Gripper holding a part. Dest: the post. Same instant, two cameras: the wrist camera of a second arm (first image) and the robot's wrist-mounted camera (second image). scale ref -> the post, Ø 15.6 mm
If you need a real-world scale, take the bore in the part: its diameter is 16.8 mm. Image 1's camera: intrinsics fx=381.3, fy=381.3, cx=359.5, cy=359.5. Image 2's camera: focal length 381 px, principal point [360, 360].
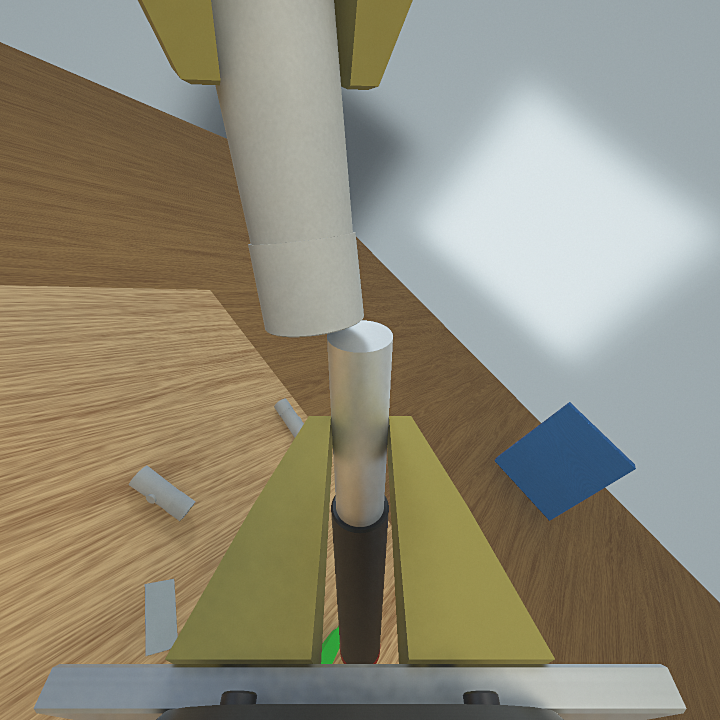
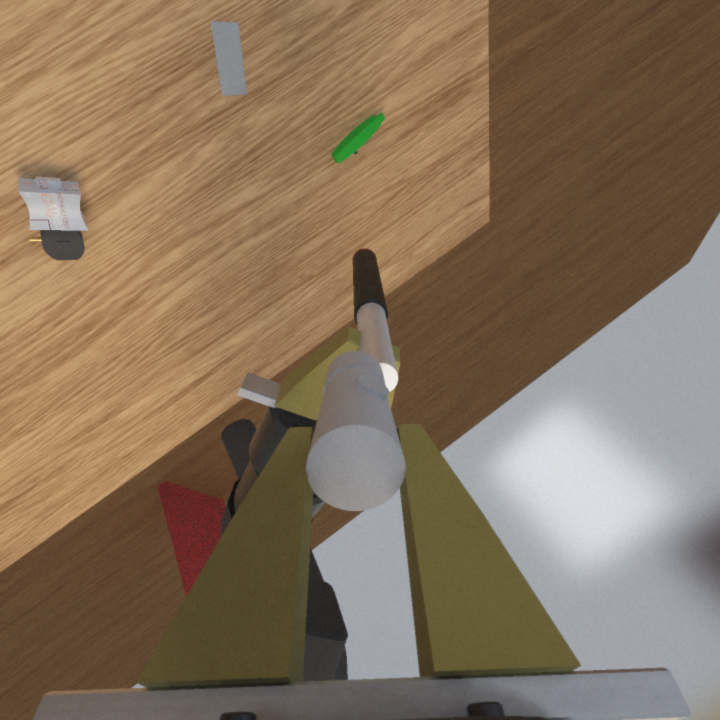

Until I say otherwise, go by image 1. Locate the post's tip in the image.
[360, 335]
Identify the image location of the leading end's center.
[315, 321]
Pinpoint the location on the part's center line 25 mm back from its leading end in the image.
[297, 203]
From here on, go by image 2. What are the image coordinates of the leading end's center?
[354, 378]
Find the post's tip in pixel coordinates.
[378, 379]
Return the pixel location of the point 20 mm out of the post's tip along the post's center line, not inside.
[382, 409]
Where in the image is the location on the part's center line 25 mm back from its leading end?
[355, 404]
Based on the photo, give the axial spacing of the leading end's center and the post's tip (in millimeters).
4.1
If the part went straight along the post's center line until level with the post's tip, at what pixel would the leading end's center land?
[354, 372]
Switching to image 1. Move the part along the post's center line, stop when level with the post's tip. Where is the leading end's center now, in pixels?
[316, 337]
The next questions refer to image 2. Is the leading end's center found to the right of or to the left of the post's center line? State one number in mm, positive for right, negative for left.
-9.4
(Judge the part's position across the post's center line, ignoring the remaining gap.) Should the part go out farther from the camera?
Yes
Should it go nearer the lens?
No
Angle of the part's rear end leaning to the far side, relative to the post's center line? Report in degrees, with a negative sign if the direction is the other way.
-13
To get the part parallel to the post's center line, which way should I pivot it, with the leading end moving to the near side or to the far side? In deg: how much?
13° to the near side
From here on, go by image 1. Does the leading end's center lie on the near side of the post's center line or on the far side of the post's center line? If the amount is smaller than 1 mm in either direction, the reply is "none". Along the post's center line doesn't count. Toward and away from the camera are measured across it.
none
